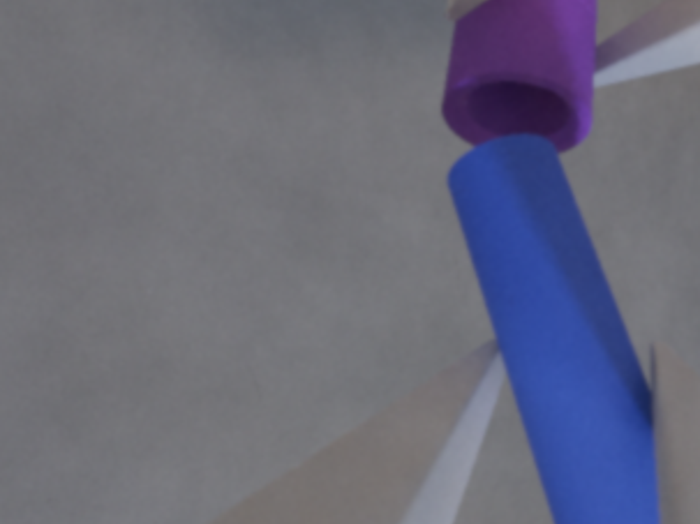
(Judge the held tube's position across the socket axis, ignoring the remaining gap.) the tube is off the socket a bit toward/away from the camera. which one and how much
toward, 6.8 mm

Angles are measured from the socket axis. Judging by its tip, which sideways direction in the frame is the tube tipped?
Left

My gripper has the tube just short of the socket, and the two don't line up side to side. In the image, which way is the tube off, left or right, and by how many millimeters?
Left, 1.8 mm

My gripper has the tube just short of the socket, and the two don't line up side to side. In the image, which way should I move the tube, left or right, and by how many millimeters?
Right, 1.8 mm

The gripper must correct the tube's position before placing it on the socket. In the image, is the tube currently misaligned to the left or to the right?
To the left
